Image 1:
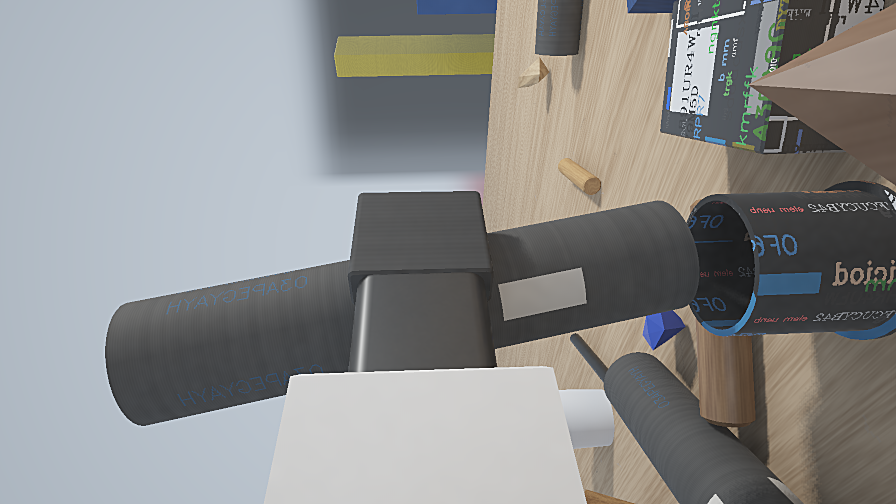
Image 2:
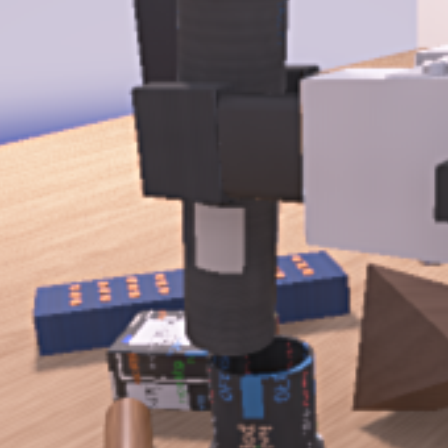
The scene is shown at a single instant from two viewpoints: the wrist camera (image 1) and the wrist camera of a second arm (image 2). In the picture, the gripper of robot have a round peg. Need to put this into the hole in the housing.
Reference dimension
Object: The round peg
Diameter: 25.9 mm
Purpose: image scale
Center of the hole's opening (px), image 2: (260, 354)
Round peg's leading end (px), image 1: (665, 254)
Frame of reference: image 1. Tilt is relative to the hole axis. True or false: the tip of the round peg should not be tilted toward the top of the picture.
True
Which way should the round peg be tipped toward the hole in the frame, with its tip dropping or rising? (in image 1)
dropping
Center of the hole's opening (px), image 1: (714, 264)
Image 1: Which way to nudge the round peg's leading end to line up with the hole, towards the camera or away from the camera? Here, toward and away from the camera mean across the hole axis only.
Towards
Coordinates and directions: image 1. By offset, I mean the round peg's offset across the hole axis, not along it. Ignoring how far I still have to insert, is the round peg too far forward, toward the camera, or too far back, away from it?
It's too far back.
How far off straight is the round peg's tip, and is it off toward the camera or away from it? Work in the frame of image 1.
4°, away from the camera
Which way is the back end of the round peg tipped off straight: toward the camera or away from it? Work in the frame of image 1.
The back end is tipped toward the camera.
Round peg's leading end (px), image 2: (229, 331)
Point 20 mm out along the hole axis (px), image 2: (255, 289)
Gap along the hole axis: 7 mm
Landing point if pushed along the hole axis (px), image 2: (231, 354)
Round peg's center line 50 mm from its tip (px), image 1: (459, 296)
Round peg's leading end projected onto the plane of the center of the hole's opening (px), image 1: (695, 253)
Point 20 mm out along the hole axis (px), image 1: (625, 268)
